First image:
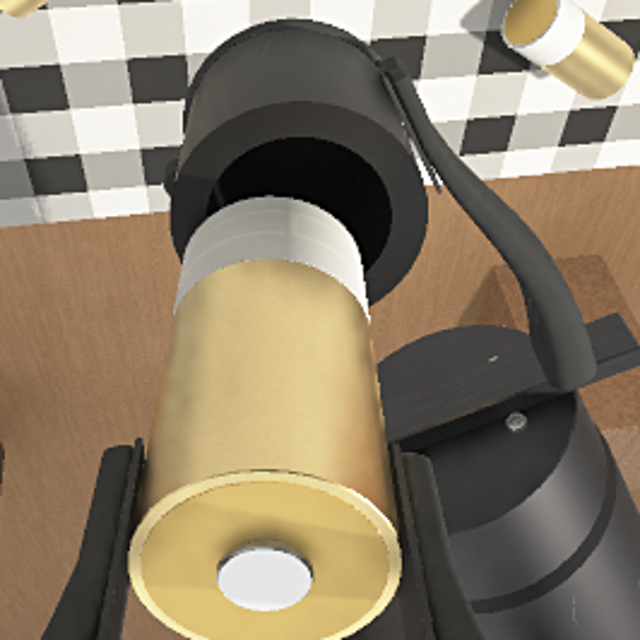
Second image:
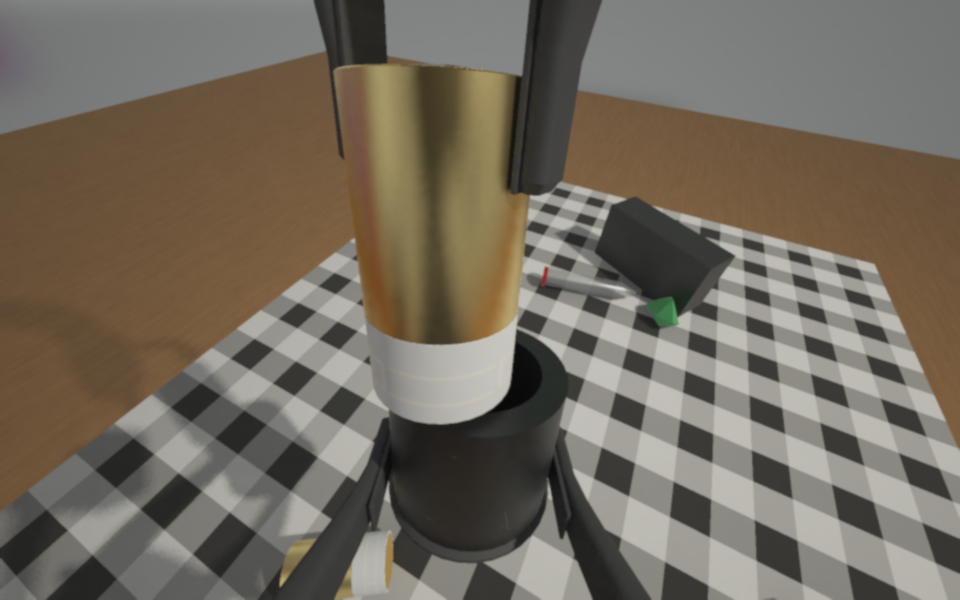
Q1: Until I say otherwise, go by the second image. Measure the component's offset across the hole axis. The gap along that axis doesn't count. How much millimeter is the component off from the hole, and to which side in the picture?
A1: 8.8 mm to the left
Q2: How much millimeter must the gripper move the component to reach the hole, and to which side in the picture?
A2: 8.8 mm to the right
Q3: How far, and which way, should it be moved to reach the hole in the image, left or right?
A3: 8.8 mm right
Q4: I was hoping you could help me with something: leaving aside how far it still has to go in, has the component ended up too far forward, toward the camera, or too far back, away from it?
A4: forward
